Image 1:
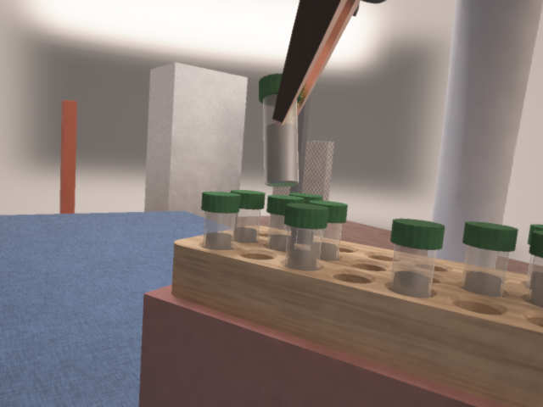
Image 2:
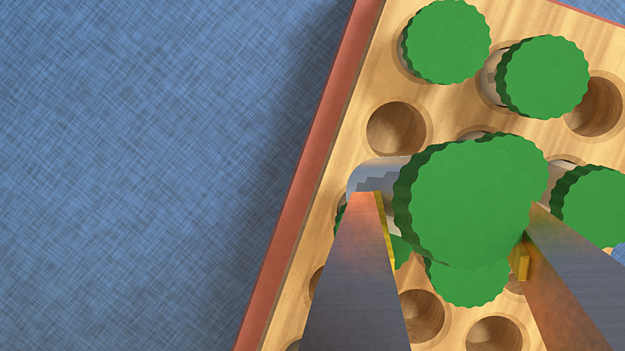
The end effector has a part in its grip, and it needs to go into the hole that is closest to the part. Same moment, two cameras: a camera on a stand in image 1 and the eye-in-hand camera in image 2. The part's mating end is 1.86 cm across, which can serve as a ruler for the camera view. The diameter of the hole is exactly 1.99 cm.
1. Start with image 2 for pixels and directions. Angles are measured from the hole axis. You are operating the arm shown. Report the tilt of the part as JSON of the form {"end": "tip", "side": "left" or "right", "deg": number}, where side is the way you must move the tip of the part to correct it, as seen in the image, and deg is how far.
{"end": "tip", "side": "right", "deg": 11}
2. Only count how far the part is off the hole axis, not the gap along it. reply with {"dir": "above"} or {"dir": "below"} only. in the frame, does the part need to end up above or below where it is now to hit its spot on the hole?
{"dir": "above"}
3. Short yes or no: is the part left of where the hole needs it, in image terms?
Yes
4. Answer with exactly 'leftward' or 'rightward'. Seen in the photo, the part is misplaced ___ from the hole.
leftward
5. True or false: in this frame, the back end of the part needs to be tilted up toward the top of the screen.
False
